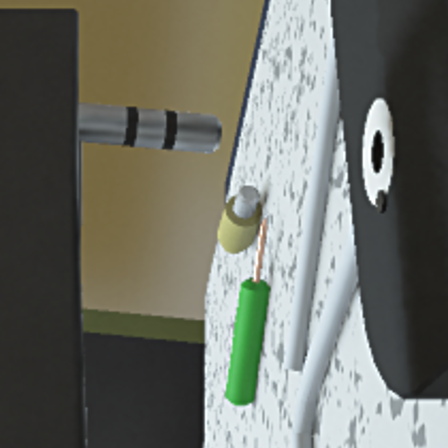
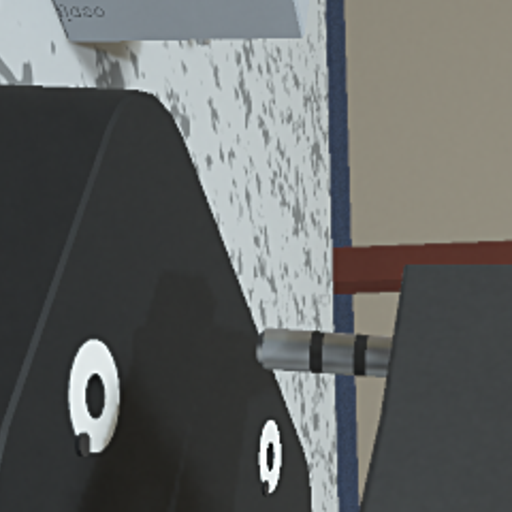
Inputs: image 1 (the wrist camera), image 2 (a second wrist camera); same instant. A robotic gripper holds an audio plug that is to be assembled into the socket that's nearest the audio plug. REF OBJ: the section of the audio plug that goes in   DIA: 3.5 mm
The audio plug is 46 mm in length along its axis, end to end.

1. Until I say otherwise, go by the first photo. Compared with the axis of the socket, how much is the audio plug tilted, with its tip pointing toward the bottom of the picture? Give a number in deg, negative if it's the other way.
4
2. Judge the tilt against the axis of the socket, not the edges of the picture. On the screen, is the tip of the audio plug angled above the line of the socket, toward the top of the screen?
No
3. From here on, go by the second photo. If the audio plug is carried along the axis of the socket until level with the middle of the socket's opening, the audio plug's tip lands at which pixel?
(90, 344)
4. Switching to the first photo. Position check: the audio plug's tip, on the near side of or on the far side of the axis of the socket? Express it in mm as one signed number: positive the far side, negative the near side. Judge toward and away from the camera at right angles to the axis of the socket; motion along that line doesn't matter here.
4.1
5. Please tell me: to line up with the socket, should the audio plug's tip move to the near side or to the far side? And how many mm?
4.1 mm to the near side
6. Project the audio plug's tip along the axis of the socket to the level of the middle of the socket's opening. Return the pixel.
(365, 138)
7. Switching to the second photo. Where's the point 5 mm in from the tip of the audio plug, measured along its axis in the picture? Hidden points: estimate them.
(322, 352)
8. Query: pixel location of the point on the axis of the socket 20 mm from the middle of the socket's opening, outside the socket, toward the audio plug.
(341, 400)
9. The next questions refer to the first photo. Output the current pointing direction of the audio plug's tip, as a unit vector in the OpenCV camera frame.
[0.98, 0.08, 0.17]
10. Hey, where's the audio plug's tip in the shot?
(218, 134)
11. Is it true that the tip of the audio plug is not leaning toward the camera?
Yes
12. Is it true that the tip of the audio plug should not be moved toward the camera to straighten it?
No
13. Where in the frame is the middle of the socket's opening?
(377, 152)
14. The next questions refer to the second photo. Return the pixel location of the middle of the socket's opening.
(95, 396)
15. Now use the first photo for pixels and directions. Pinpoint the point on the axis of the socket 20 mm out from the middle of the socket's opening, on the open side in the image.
(150, 147)
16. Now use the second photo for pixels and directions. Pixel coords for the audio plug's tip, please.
(259, 348)
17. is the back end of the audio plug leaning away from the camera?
yes
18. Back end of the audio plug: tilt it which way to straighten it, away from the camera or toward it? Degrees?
Toward the camera, 6°
